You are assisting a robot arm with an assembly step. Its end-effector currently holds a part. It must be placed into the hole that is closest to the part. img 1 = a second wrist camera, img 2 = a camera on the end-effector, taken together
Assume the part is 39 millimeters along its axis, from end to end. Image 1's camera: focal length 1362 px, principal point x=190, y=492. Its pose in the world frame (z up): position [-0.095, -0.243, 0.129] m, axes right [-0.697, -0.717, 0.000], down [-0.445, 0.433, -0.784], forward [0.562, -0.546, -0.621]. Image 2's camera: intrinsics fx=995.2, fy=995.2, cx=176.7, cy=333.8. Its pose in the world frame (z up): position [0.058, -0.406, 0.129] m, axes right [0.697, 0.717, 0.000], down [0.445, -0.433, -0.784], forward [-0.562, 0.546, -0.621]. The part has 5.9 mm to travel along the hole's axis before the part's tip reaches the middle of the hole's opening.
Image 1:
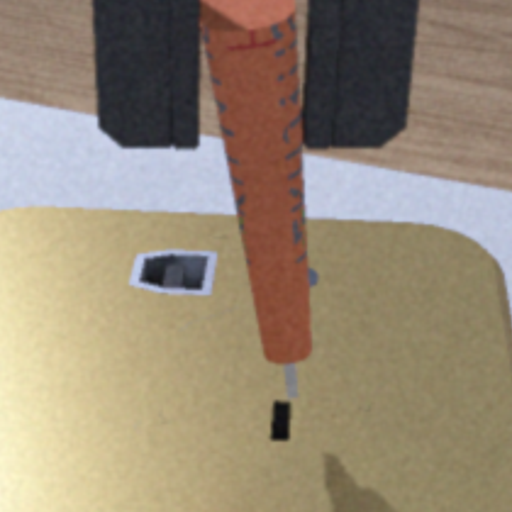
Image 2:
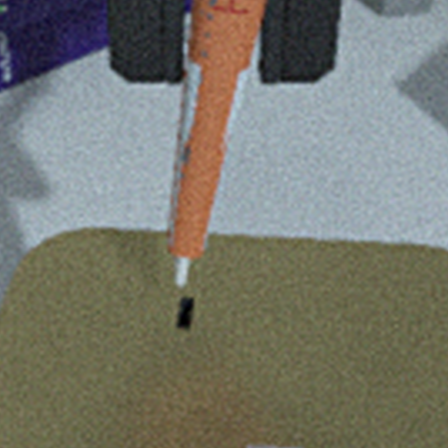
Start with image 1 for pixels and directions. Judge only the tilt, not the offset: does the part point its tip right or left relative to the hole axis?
Right

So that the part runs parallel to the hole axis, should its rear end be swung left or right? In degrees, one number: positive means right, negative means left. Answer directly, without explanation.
8

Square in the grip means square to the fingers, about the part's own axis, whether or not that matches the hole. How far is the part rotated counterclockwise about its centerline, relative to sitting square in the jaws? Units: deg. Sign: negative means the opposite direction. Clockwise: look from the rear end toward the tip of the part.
0

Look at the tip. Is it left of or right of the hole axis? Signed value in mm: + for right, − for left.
0.8

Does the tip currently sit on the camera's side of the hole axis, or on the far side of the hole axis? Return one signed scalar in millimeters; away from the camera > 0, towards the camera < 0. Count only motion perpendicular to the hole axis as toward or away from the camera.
-1.1

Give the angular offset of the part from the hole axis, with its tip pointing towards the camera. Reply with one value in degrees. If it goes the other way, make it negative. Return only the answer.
-3

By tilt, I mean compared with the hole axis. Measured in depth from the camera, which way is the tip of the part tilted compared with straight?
Away from the camera
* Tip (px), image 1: x=291, y=379
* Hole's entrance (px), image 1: x=280, y=420
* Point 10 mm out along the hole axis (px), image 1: x=285, y=338
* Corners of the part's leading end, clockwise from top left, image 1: x=284, y=361, x=294, y=360, x=298, y=398, x=287, y=399
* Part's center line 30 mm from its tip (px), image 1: x=258, y=99
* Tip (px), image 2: x=180, y=272
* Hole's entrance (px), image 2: x=185, y=312
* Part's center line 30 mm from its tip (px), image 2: x=217, y=56
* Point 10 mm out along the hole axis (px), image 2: x=185, y=251
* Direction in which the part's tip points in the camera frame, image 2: [-0.14, 0.80, 0.58]
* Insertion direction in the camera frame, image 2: [0.00, 0.78, 0.62]
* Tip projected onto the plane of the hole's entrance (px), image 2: x=179, y=307
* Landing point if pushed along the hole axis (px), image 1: x=288, y=427

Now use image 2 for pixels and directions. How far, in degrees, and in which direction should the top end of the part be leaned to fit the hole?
8° to the left

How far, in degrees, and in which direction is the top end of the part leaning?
8° to the right
